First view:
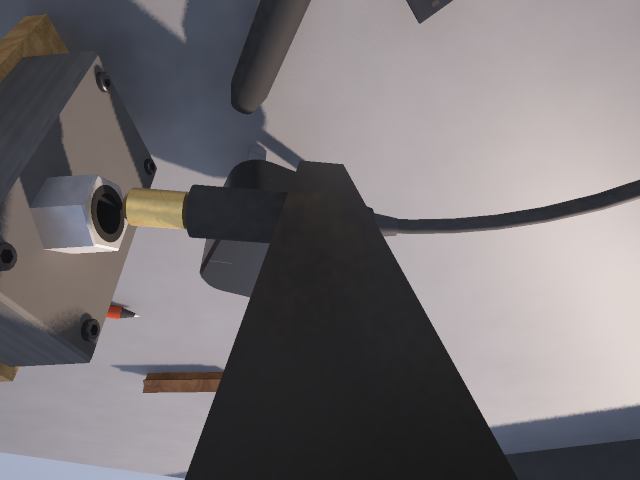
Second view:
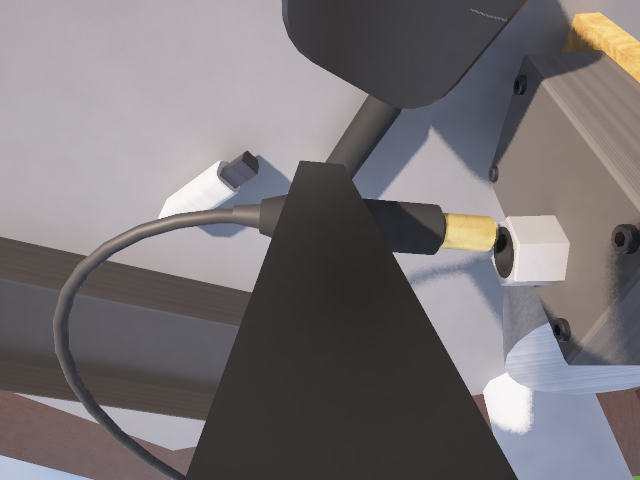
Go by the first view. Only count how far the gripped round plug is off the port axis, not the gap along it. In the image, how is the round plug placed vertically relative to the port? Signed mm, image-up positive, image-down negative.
+1.4 mm
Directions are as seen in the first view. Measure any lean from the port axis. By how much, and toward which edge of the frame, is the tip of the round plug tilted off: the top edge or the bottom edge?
9° toward the top edge
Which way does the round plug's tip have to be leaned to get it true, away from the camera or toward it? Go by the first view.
Away
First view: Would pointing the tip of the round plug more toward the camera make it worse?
Yes
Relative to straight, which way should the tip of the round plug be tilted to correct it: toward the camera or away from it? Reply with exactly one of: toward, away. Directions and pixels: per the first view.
away
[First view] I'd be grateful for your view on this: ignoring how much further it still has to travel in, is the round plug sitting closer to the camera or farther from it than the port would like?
farther
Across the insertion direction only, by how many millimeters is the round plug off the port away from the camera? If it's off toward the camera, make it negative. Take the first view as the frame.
+4.2 mm
